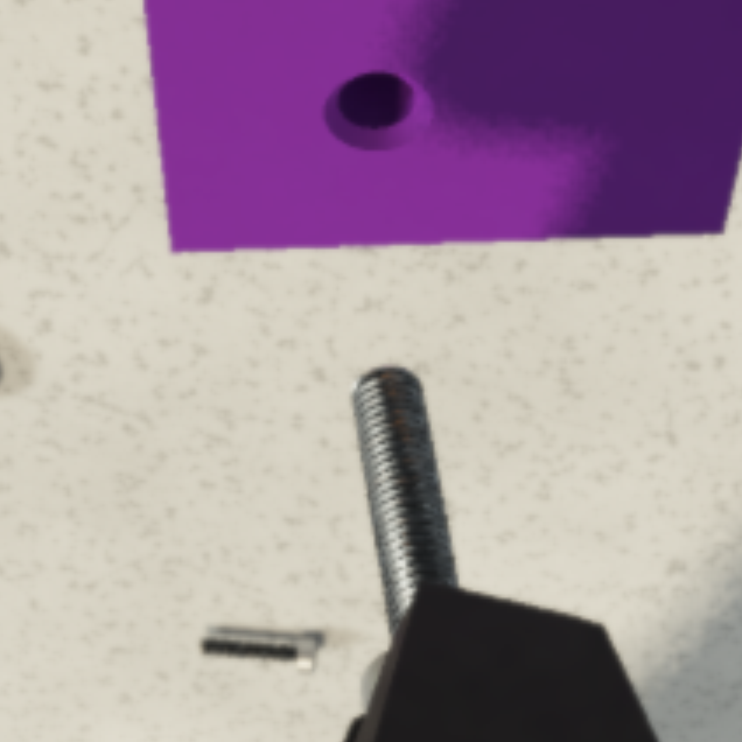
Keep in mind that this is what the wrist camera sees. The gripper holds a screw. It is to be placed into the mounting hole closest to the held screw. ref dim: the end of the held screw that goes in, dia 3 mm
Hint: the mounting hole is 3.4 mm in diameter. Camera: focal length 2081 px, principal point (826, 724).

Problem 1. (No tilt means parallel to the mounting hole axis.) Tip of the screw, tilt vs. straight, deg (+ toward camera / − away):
-5°
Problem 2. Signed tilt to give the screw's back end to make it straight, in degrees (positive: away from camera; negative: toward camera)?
+5°
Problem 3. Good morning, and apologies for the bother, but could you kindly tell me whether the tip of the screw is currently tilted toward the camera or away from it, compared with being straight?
Away
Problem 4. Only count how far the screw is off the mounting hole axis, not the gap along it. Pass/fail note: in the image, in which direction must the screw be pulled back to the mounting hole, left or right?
Right
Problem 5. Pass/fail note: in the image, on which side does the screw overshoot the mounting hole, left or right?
Left
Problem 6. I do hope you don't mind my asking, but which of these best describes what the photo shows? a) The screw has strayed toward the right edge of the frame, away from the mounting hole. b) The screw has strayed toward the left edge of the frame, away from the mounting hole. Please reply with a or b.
b
